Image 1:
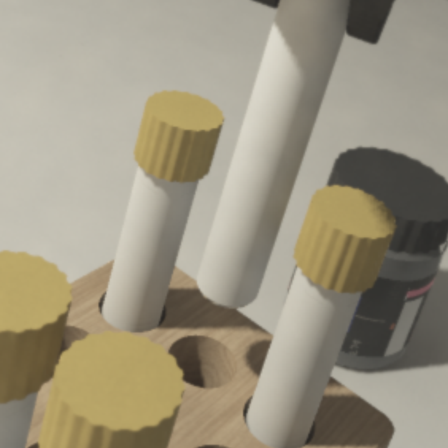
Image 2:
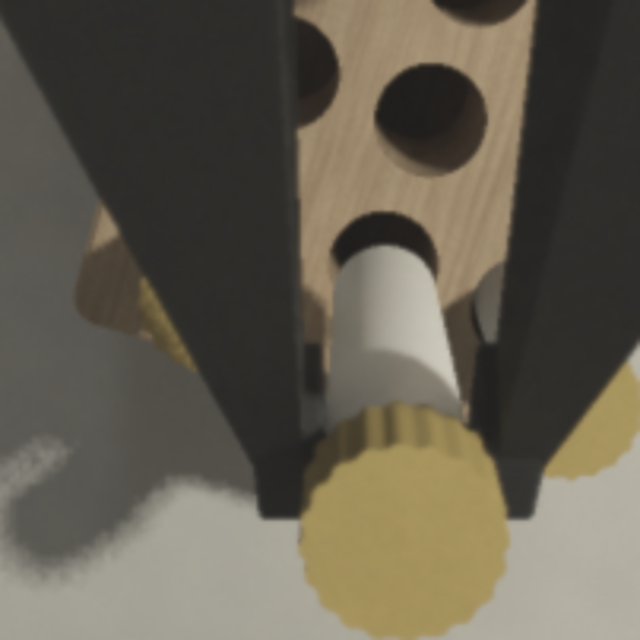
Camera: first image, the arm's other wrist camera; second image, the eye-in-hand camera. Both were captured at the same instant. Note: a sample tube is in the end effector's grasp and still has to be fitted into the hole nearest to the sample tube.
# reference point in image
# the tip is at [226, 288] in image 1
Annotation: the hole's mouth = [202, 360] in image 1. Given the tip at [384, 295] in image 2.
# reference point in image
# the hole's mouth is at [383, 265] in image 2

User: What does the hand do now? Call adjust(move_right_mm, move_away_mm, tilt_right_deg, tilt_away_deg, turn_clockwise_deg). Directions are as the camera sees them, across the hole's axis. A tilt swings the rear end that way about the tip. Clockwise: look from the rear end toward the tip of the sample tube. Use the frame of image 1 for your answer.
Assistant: adjust(-0.3, 0.0, 0, 0, 0)
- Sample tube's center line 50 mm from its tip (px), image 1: [295, 71]
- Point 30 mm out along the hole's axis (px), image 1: [238, 244]
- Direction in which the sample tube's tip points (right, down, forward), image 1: [-0.28, 0.90, 0.34]
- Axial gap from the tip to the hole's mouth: 19.2 mm
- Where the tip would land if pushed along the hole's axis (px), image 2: [381, 265]
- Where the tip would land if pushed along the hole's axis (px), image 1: [203, 361]
